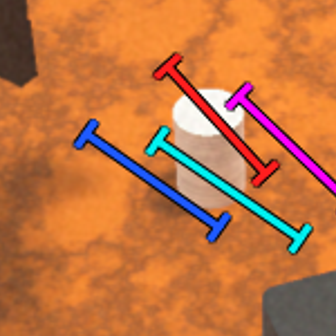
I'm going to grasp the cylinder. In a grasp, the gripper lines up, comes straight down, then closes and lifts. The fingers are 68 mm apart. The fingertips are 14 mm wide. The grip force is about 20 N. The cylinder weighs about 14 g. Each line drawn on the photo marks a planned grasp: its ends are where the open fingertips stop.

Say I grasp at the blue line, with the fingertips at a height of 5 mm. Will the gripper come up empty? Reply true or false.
true
